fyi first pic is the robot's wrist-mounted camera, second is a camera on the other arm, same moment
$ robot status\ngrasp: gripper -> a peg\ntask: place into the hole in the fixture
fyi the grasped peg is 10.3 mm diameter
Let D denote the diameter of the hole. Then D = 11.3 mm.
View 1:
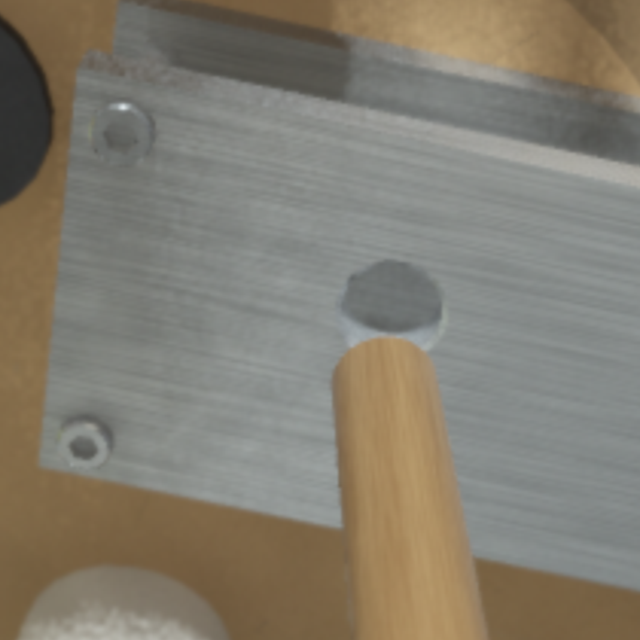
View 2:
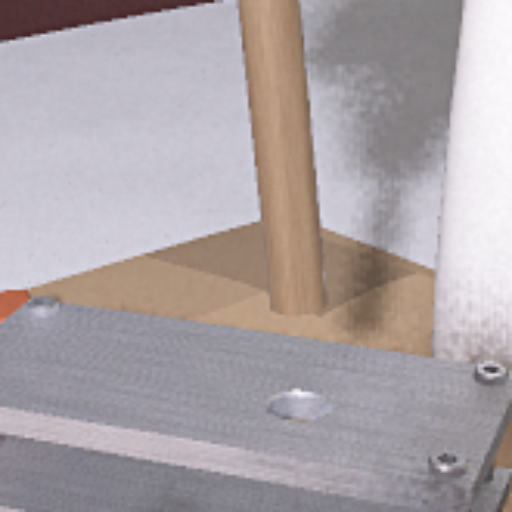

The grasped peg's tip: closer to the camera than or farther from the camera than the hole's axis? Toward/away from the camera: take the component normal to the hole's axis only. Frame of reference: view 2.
Closer
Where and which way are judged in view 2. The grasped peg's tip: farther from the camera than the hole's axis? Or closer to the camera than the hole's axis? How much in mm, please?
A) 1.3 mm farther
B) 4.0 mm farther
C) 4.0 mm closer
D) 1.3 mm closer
C
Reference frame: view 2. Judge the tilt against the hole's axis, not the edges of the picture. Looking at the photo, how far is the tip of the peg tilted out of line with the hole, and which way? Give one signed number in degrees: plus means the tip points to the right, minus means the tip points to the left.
6°
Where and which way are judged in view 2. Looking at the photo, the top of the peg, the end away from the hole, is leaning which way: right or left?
left
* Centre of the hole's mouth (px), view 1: x=391, y=313
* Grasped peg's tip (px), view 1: x=383, y=384
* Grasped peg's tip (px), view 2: x=298, y=304
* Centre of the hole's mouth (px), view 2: x=298, y=405
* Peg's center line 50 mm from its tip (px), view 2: x=271, y=31
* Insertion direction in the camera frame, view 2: [0.00, 0.87, 0.50]
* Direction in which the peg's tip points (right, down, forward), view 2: [0.11, 0.87, 0.49]
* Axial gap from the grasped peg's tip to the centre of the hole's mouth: 22.3 mm
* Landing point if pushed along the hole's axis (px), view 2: x=296, y=415
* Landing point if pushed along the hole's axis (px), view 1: x=391, y=280
